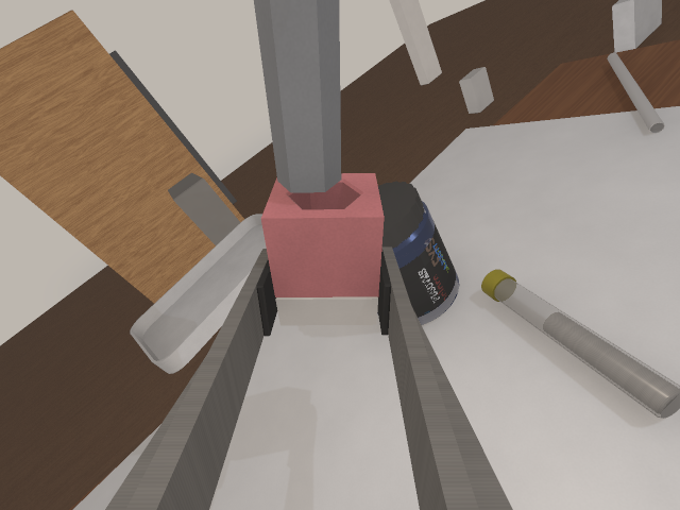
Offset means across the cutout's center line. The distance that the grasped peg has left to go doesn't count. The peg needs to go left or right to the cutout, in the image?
Right
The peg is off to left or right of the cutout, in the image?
Left
